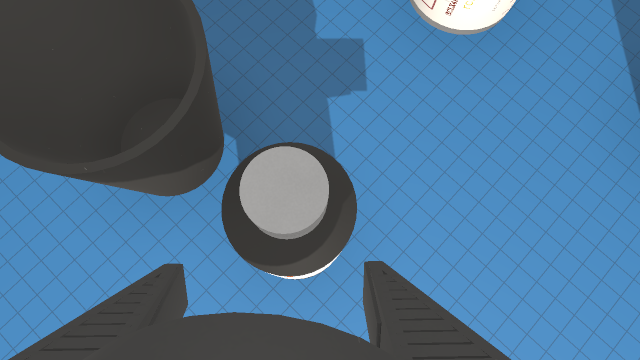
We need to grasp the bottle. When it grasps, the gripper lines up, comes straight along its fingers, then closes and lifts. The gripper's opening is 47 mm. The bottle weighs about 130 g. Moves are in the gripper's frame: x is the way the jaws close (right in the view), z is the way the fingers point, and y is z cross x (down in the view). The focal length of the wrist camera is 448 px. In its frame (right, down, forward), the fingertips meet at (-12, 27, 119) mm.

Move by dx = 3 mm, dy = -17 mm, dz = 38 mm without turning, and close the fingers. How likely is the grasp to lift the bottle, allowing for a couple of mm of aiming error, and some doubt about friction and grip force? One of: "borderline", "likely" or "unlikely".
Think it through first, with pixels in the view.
Open fingertips: (217, 172) and (360, 171)
Their height above the table: 97 mm
Way in: clear.
The fingers overlap it by 13 mm from their tips.
Width at the pads: 27 mm
Once gripped, the pads press on it head-on.
Weight: about 130 g
Center of mass: (292, 218)
The pads can hold that.
Answer: likely

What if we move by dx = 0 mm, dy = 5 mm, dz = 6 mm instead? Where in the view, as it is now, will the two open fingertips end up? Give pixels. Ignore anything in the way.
(193, 287) and (360, 285)

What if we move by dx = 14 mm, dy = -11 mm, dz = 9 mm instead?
(240, 228) and (410, 226)

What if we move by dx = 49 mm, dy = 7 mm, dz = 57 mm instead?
(350, 214) and (470, 212)

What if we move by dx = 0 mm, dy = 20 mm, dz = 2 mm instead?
(195, 339) and (360, 337)

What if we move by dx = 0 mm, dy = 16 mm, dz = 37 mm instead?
(218, 261) and (350, 260)

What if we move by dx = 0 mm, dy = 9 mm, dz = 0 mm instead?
(189, 311) and (362, 308)
